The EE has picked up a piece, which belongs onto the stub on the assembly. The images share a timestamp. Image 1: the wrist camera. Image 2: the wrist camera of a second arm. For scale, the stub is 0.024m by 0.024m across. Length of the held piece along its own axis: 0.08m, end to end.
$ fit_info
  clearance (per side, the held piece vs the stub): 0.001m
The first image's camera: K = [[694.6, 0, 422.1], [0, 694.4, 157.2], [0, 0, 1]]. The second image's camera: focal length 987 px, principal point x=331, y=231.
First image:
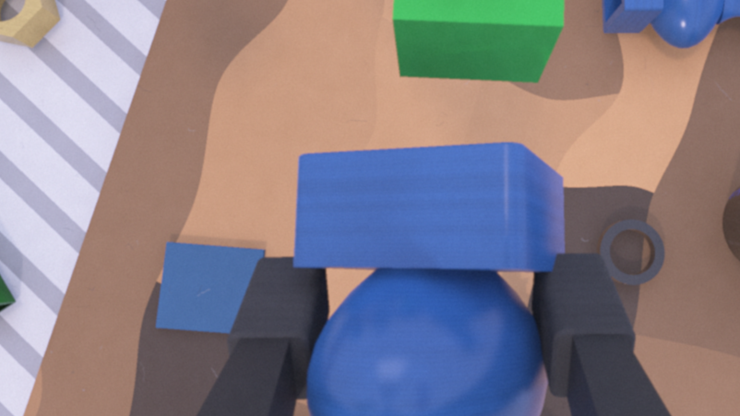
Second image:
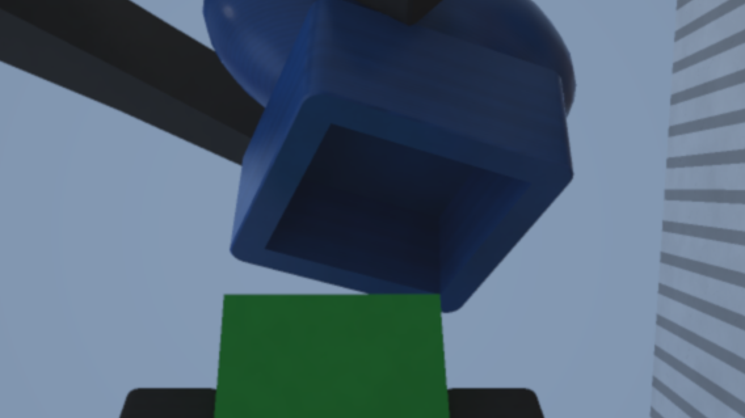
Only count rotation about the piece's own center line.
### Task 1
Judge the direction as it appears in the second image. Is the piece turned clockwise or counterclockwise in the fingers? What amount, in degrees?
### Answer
20° clockwise

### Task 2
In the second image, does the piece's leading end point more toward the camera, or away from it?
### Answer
Toward

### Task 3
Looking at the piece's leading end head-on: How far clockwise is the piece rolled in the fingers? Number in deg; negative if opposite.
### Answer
20
